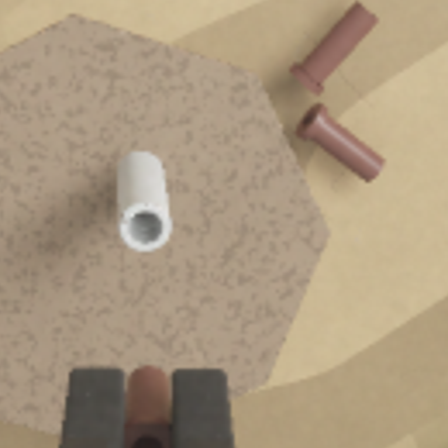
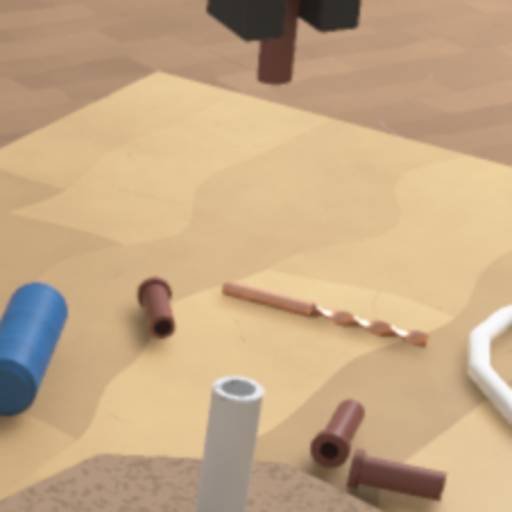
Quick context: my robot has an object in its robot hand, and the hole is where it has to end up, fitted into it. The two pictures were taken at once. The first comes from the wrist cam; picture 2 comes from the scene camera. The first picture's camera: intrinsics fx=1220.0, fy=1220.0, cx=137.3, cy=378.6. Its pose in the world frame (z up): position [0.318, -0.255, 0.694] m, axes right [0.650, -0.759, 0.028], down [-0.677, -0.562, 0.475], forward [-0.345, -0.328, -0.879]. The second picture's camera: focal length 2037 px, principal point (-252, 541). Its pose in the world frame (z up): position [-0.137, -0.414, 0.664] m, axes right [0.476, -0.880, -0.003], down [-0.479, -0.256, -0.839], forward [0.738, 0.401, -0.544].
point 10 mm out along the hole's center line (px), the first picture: (146, 246)
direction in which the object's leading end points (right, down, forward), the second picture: [0.05, 0.85, 0.53]
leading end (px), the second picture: (274, 78)
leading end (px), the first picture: (148, 384)
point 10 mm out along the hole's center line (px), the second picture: (244, 346)
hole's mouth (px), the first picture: (144, 228)
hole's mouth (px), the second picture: (238, 387)
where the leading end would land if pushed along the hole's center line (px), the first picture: (136, 227)
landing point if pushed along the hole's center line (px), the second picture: (230, 388)
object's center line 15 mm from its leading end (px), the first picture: (147, 430)
